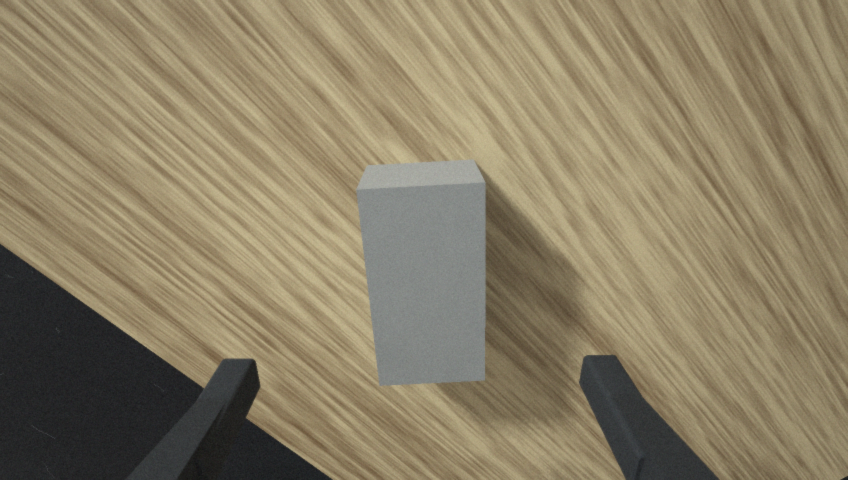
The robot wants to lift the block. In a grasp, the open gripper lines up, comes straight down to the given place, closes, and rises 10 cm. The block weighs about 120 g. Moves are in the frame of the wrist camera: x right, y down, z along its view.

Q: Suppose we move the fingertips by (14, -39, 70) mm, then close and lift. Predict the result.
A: It's held firmly, and lifts cleanly.

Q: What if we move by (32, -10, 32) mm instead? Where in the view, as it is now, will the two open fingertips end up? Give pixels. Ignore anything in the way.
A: (386, 315) and (639, 313)

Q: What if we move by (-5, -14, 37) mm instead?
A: (282, 303) and (528, 301)

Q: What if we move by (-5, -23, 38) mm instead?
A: (285, 277) and (529, 275)

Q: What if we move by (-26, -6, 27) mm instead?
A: (211, 329) and (473, 326)
